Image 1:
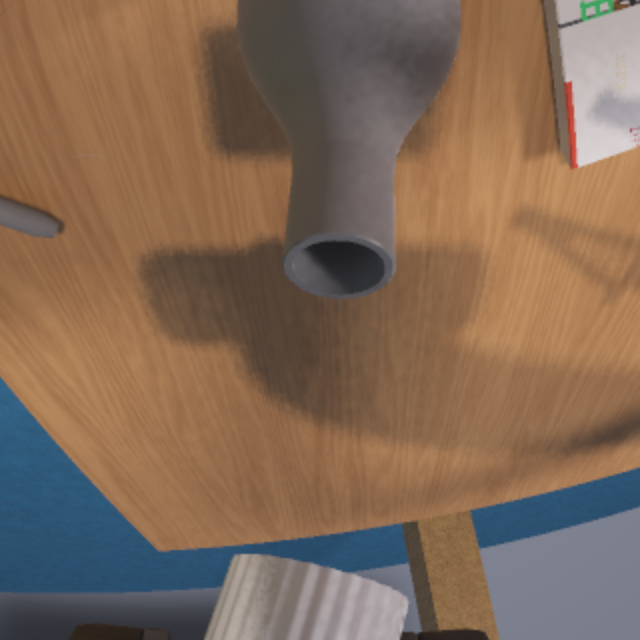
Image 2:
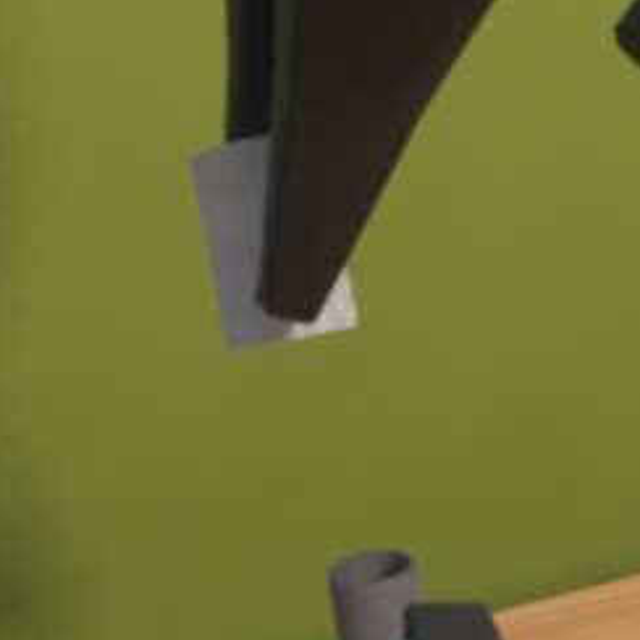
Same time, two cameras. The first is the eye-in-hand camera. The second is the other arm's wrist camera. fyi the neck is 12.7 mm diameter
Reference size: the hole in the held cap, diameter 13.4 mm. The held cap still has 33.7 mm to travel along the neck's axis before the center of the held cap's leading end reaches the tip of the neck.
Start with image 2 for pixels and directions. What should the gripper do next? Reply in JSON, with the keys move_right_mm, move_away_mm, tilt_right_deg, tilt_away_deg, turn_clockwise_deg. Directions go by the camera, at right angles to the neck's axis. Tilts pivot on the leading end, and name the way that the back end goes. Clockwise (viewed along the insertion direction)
{"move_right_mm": 5.8, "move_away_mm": 1.1, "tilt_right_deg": 2, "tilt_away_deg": -11, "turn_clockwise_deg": 0}
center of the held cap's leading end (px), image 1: [319, 583]
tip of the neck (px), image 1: [338, 268]
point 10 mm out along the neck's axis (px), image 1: [334, 346]
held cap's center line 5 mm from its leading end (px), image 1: [305, 630]
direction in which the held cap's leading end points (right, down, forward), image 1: [0.27, -0.68, 0.68]
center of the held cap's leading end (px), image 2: [292, 338]
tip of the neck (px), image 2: [372, 566]
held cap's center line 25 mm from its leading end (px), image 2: [255, 147]
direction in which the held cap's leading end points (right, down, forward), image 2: [0.19, 0.98, 0.09]
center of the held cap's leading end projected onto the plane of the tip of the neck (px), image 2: [331, 576]
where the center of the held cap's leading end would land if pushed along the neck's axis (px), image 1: [336, 297]

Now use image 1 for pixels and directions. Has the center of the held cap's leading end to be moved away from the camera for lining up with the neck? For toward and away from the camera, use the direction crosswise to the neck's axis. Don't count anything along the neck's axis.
no

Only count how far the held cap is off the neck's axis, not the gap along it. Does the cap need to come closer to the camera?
Yes.

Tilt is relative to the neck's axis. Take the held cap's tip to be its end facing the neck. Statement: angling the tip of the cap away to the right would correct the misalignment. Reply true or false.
false
